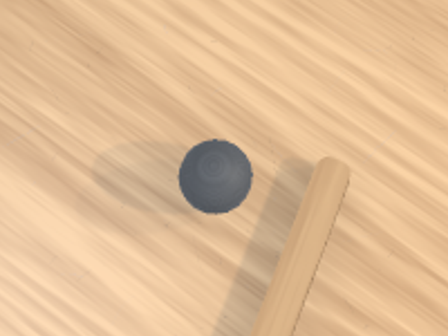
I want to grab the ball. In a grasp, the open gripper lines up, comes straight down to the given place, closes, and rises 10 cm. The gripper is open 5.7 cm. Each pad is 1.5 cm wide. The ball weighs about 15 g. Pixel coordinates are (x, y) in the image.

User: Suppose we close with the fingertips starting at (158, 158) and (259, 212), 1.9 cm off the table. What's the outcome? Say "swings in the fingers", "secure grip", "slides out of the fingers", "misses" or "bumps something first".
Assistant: secure grip
